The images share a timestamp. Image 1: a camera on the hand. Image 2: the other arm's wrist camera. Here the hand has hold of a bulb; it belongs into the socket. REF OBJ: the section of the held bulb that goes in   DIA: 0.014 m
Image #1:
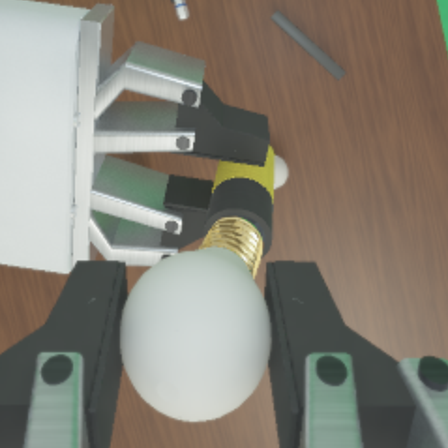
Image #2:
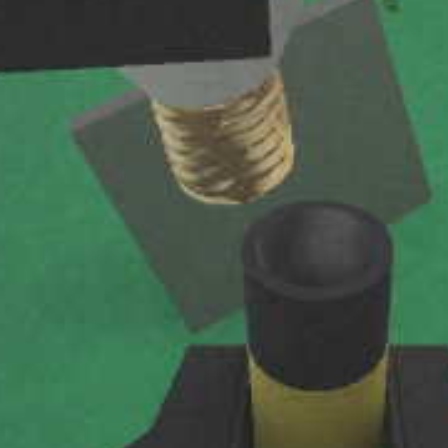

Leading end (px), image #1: (236, 240)
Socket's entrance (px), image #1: (237, 237)
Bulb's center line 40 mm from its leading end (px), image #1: (178, 368)
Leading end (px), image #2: (236, 165)
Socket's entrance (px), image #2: (317, 244)
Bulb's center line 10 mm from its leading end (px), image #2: (218, 95)
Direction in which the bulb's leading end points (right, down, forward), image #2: [0.10, 0.79, 0.61]
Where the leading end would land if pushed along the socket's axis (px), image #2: (242, 248)
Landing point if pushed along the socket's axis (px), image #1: (240, 209)

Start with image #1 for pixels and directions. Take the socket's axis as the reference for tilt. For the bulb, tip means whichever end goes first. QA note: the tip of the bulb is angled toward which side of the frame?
Right

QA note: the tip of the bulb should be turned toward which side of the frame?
Left

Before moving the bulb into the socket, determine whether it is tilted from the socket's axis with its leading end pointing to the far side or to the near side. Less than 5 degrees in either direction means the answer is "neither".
Far side

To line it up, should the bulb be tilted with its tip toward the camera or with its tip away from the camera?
Tilt it 7° with its tip toward the camera.

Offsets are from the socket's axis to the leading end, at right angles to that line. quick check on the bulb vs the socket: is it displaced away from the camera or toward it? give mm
toward the camera, 9 mm
